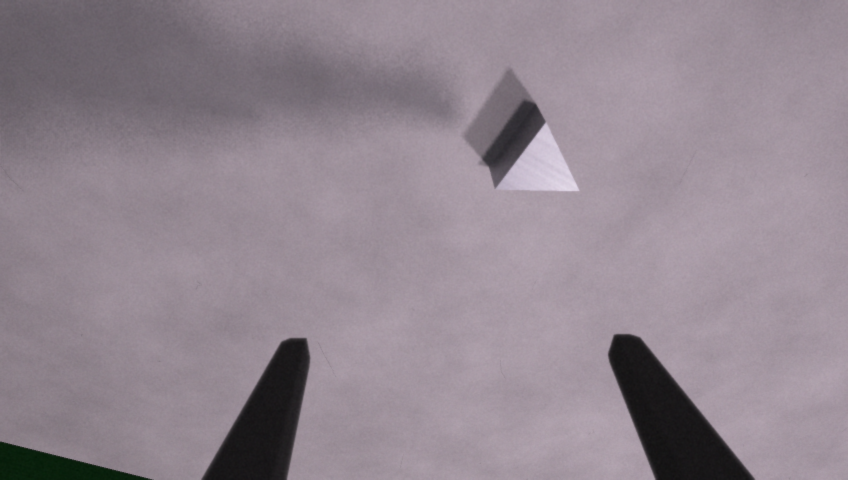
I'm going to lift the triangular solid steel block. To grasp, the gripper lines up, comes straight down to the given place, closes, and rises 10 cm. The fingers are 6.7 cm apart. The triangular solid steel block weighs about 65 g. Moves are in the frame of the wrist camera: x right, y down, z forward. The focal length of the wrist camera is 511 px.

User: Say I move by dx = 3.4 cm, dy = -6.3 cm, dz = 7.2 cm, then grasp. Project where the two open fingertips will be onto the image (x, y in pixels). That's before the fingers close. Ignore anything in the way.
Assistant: (447, 130) and (632, 129)

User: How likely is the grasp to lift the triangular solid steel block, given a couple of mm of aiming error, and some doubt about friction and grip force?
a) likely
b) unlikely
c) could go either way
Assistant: c

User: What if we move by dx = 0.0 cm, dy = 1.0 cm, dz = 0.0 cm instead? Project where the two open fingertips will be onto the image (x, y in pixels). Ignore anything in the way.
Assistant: (308, 392) and (610, 388)

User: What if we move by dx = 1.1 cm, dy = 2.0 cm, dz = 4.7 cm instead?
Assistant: (379, 380) and (592, 377)

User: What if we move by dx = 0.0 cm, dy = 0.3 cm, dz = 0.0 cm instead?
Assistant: (308, 360) and (610, 356)

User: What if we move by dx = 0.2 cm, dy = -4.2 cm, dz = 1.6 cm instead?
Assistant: (329, 166) and (593, 164)
